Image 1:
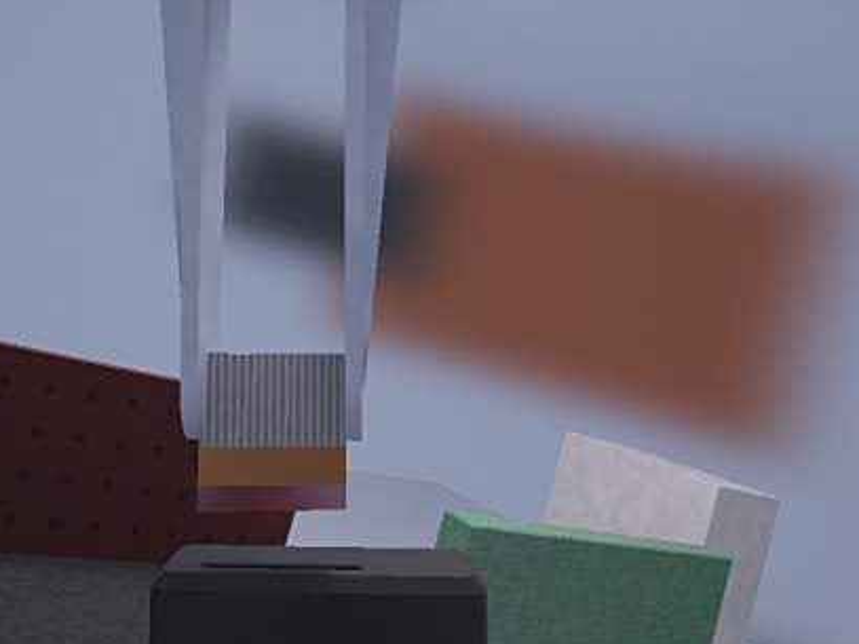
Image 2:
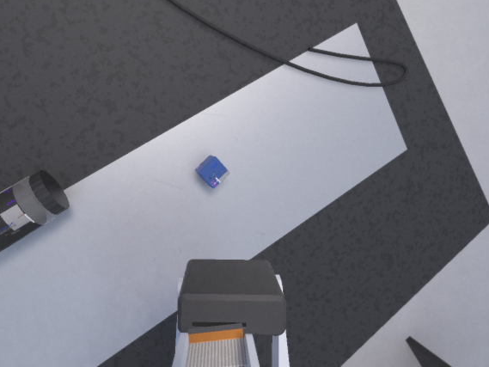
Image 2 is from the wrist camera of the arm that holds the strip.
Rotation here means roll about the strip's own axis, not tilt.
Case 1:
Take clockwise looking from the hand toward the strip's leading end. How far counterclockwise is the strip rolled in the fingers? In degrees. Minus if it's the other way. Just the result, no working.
7.4
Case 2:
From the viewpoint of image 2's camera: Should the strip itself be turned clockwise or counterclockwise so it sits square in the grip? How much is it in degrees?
Clockwise, 7.4 degrees
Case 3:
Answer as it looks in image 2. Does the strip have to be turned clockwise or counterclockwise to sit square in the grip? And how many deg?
Clockwise, 7.4 degrees
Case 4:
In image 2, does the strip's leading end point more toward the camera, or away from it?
Away
